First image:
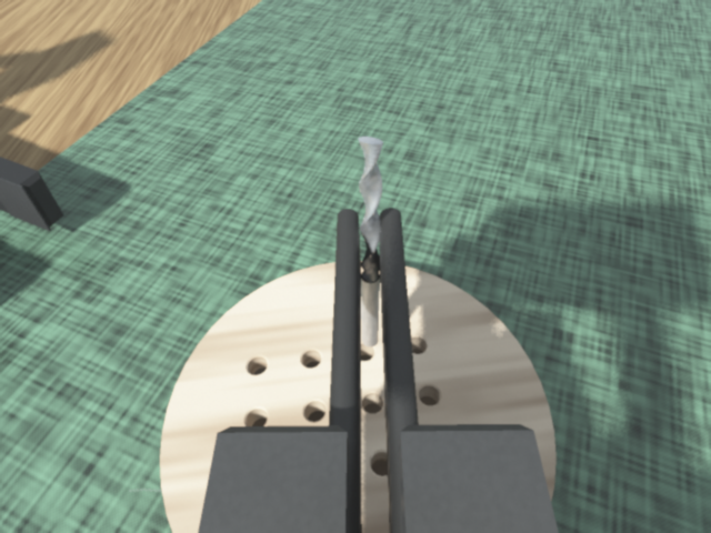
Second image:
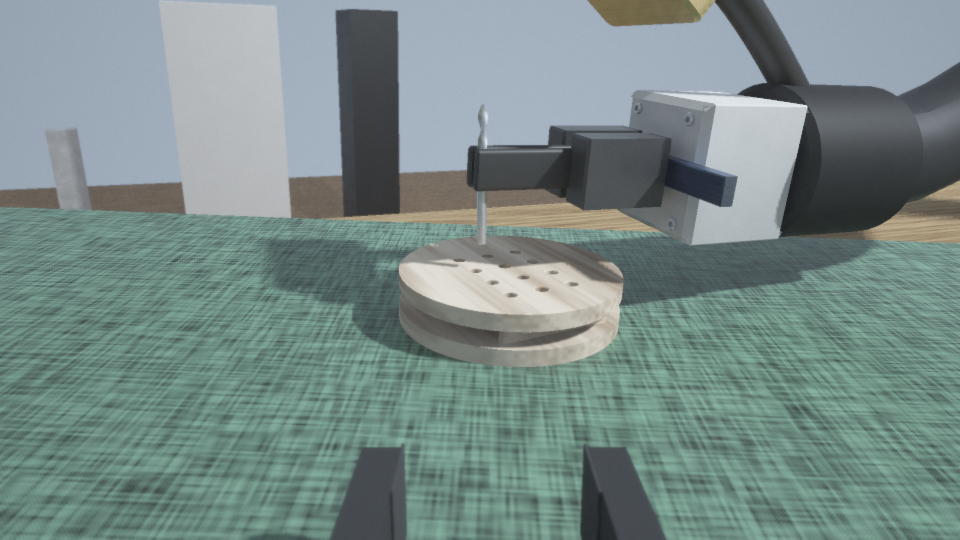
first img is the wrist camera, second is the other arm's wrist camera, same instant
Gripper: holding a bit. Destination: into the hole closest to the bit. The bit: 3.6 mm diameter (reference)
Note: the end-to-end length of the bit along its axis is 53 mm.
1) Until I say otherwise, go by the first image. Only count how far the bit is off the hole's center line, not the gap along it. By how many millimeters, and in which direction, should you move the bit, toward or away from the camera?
2.9 mm away from the camera
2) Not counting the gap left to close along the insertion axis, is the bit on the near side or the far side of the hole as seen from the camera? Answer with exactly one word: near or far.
near
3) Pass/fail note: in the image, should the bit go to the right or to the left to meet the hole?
To the left
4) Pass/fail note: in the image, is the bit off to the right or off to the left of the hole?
Off to the right
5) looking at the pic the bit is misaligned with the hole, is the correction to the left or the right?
to the left
